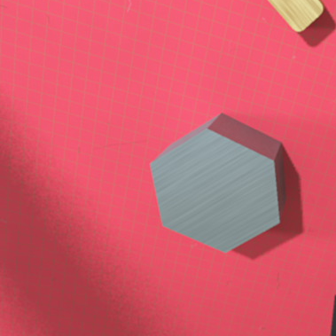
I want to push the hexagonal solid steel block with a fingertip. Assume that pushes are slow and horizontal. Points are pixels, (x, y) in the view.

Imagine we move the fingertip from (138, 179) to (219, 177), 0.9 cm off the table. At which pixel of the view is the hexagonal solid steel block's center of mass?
(223, 182)

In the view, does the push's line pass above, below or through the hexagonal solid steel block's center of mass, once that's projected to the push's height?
Through it

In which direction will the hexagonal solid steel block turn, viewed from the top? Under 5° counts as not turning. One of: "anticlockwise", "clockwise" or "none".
none
